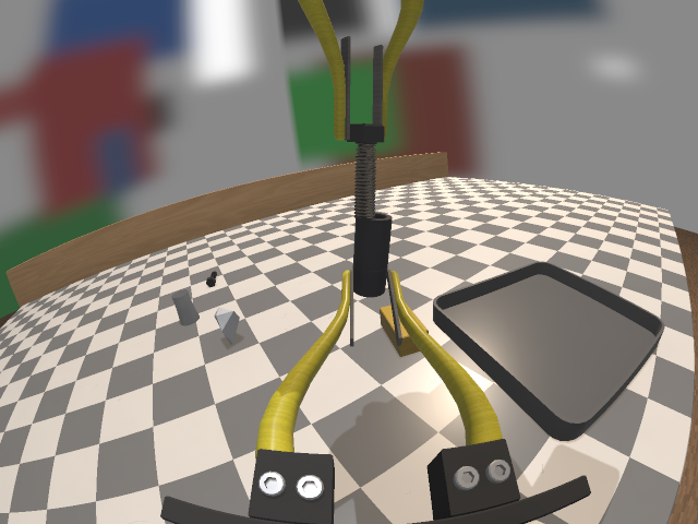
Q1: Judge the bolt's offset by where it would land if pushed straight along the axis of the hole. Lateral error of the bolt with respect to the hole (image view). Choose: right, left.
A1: Left
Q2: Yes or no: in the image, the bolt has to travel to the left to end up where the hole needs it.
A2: No
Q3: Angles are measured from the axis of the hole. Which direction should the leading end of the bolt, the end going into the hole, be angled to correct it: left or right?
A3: left
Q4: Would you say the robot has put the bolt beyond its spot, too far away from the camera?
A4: No
